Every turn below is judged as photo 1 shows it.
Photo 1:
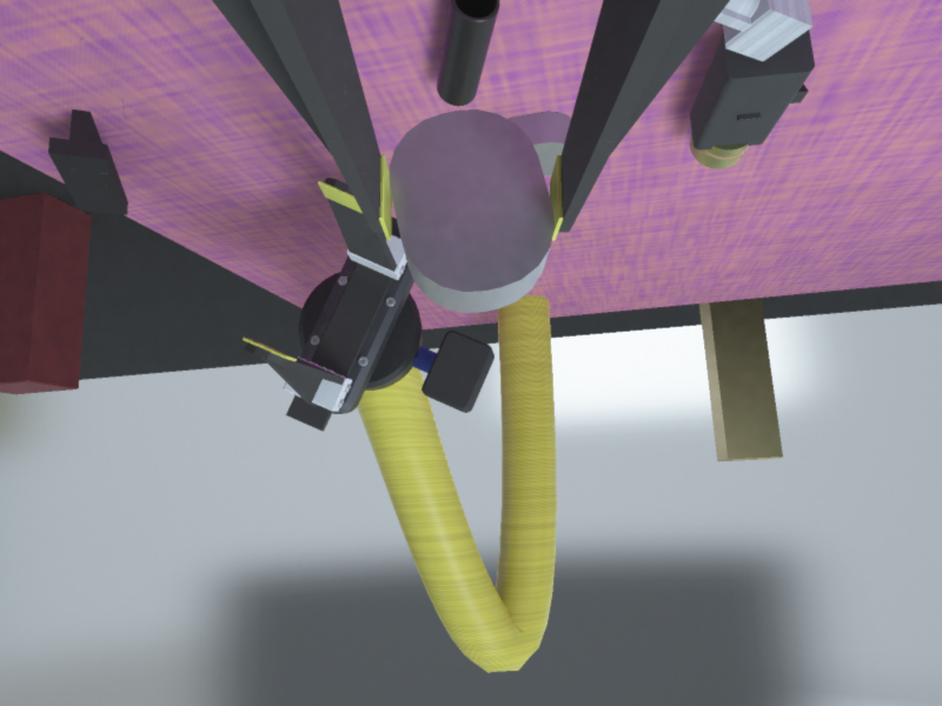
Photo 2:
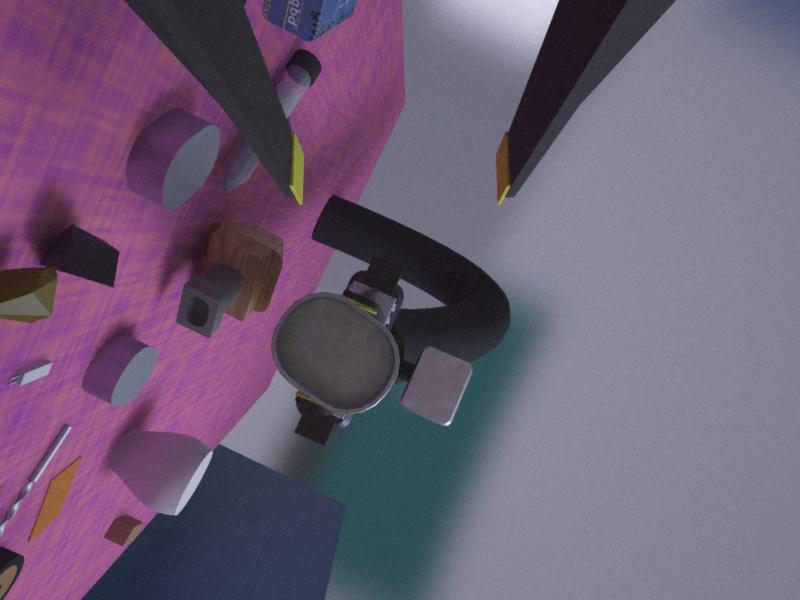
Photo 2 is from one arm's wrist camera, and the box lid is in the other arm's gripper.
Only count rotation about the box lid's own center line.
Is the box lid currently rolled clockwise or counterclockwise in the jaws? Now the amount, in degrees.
counterclockwise, 13.0°
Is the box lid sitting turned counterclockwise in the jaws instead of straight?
yes
